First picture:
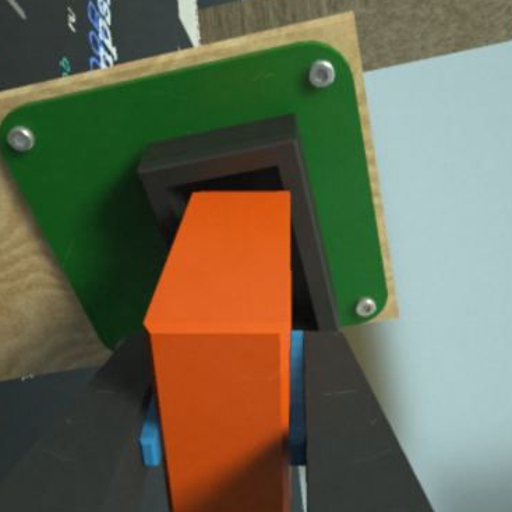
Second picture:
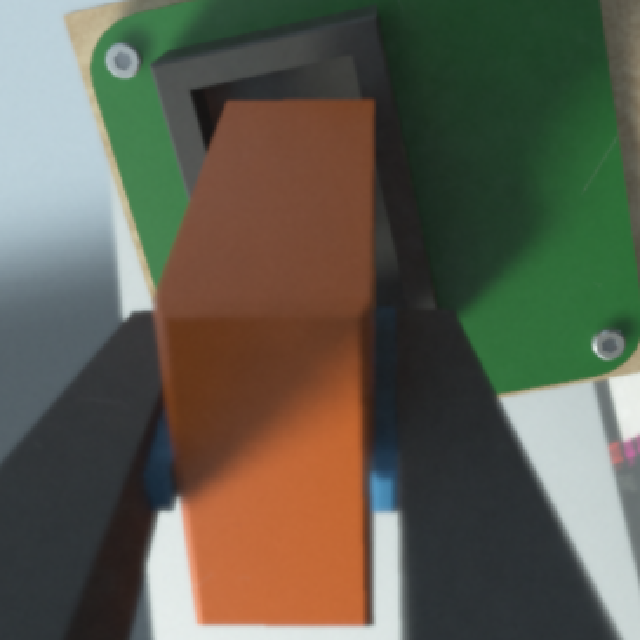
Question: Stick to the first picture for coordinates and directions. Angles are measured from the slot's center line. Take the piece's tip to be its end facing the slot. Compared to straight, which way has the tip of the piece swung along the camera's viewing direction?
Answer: Away from the camera

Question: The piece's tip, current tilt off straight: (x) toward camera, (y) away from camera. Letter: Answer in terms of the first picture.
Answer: y

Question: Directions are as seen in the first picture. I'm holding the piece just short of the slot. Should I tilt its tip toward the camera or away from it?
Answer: Toward the camera.

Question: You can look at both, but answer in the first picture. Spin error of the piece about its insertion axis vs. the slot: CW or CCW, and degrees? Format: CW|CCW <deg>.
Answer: CW 12

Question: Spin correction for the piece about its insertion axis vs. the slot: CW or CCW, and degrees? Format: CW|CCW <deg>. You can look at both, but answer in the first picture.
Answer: CCW 12
